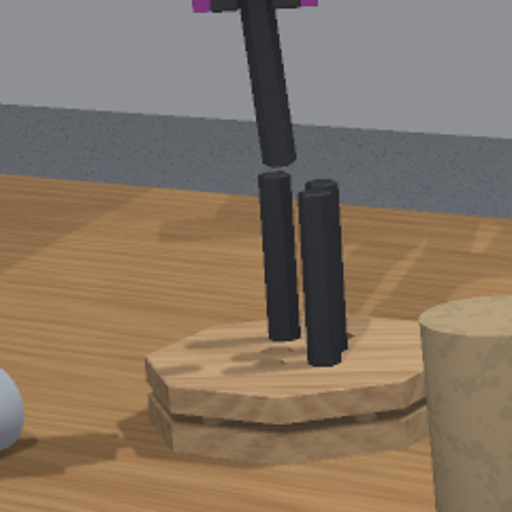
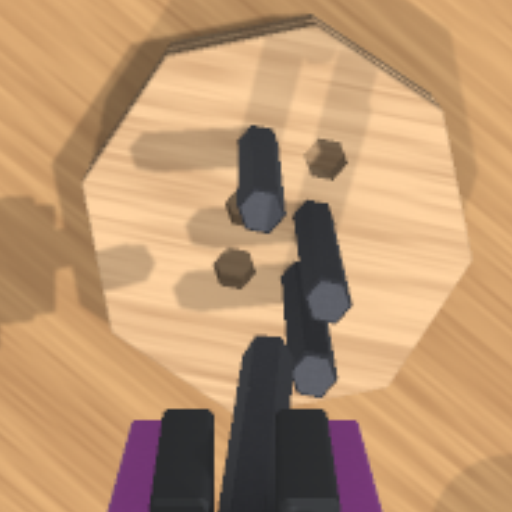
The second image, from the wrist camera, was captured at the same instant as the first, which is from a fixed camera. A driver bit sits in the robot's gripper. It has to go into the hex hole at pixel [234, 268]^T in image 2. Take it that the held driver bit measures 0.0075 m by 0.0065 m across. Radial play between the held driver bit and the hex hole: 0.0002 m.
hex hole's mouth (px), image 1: (269, 363)
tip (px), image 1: (280, 163)
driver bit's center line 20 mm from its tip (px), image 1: (267, 75)
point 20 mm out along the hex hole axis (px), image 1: (263, 276)
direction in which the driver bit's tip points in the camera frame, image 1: [0.11, 0.93, 0.36]
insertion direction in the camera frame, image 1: [0.04, 0.97, 0.25]
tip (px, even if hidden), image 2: (268, 355)
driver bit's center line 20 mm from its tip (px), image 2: (258, 438)
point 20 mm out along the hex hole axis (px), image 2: (233, 311)
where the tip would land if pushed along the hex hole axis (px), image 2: (263, 251)
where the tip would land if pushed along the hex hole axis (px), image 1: (292, 358)
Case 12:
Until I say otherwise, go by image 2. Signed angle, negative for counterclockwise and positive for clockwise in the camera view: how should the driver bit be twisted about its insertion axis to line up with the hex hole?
11°
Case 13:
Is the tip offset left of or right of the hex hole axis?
right
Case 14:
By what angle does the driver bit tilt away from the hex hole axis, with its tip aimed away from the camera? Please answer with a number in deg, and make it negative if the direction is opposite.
-6
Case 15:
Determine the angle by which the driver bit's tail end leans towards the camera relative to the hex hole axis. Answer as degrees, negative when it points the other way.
-6
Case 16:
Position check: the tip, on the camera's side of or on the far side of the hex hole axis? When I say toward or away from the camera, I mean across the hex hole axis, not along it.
camera's side
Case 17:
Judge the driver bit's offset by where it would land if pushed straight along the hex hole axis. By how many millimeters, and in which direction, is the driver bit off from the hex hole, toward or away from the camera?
3.0 mm toward the camera
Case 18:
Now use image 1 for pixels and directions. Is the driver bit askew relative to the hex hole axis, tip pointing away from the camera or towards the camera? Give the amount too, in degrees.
6° away
